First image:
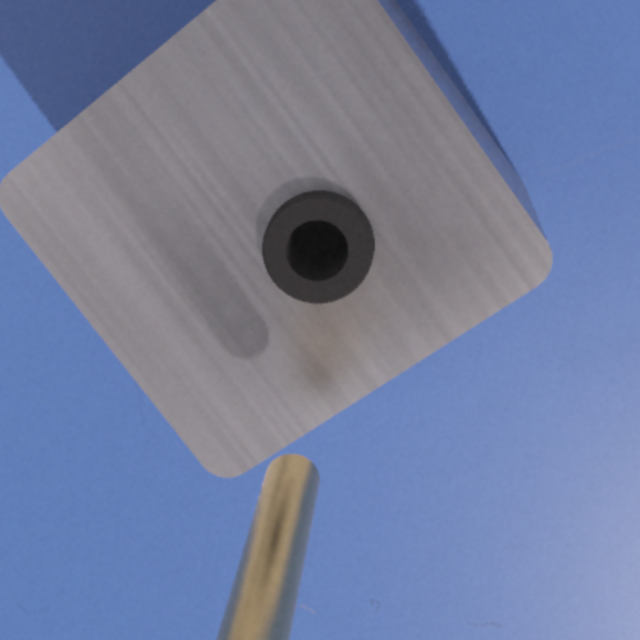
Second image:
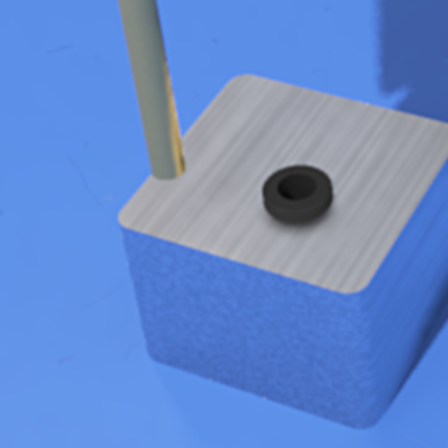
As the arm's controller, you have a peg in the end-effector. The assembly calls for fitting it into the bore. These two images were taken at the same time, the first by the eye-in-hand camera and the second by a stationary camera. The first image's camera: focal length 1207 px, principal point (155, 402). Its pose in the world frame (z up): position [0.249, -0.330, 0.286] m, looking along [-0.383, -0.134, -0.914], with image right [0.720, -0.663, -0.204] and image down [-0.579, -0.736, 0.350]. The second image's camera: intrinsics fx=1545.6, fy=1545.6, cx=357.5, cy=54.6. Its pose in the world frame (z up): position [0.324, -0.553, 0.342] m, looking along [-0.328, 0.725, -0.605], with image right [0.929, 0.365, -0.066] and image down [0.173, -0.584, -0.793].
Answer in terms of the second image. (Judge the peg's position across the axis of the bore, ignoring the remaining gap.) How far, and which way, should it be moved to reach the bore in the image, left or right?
23.9 mm right
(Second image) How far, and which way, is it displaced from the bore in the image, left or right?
23.9 mm left
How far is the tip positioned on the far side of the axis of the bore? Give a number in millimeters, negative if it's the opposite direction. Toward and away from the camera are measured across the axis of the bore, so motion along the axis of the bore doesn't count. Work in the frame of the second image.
-6.5
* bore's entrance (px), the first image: (317, 250)
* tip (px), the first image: (292, 478)
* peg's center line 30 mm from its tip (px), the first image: (262, 601)
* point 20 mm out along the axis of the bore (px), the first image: (302, 293)
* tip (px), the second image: (168, 168)
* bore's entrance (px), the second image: (296, 186)
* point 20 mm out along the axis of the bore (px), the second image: (287, 109)
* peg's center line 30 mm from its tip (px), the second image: (144, 41)
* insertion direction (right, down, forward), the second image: [0.07, 0.79, 0.61]
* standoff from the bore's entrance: 15.6 mm
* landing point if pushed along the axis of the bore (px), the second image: (179, 228)
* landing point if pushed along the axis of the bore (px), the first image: (304, 431)
